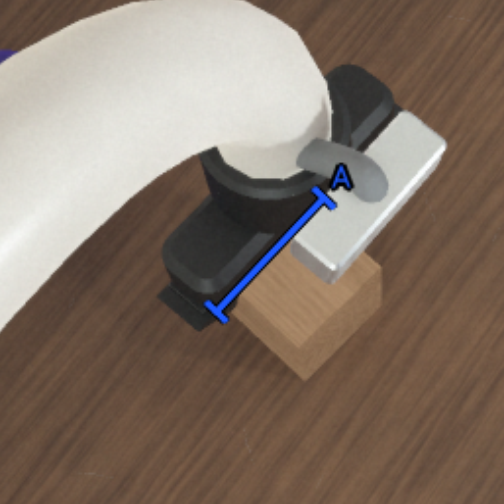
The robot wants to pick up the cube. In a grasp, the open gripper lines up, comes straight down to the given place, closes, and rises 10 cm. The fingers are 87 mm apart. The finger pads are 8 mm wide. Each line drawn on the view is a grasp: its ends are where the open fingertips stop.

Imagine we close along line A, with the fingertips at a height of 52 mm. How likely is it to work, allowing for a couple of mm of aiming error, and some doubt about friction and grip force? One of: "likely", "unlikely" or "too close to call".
likely
